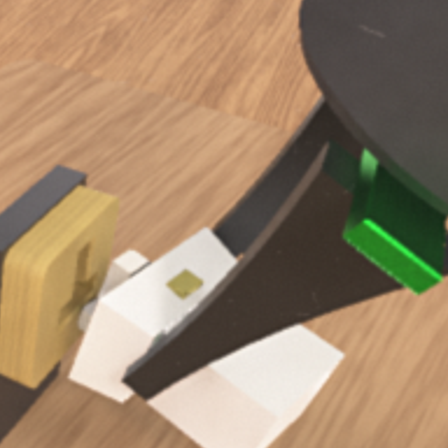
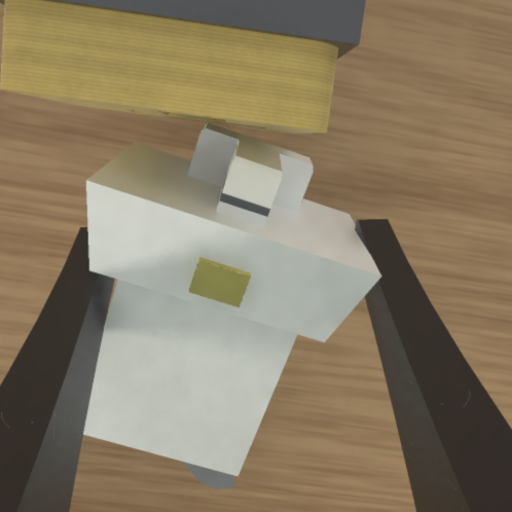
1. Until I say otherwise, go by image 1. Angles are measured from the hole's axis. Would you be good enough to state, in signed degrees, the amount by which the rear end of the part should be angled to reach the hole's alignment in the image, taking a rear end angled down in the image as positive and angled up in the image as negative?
-15.2°
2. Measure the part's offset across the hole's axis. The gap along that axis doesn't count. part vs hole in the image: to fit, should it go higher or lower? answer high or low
low
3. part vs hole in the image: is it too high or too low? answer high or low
high
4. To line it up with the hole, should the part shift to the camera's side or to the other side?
the camera's side
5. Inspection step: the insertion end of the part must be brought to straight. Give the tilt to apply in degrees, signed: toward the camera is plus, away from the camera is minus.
2.7°
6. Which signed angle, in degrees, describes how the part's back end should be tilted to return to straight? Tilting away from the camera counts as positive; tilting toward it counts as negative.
+2.7°
